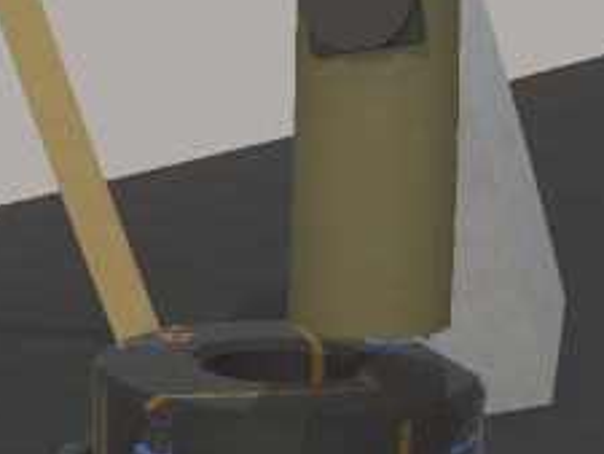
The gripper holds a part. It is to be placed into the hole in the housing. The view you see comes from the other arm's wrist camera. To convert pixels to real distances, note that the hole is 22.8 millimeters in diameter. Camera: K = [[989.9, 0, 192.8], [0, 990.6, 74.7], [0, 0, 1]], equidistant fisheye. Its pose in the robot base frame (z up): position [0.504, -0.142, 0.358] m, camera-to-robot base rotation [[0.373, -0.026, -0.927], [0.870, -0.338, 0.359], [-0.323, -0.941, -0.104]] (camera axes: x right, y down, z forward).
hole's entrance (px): (281, 358)
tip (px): (369, 320)
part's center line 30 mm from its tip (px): (376, 99)
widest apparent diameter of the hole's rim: 164 px
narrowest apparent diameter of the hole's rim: 40 px
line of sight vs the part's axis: 78°
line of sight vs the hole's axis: 76°
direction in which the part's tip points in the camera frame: [-0.02, 1.00, -0.03]
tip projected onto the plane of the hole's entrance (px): (367, 364)

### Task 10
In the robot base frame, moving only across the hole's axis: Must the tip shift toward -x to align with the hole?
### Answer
yes

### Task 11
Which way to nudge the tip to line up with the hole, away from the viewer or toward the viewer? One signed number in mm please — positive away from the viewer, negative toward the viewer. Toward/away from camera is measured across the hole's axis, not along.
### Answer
1.7

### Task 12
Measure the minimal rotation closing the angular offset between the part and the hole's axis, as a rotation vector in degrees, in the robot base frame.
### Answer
[0, 0, 0]

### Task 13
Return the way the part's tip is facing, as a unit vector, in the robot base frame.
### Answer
[-0.01, -0.37, -0.93]

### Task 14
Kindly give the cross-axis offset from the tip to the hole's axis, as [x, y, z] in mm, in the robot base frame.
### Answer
[-7.4, -8.7, 3.5]

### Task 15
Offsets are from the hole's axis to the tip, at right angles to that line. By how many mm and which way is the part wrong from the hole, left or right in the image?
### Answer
11.8 mm right
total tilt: 0°
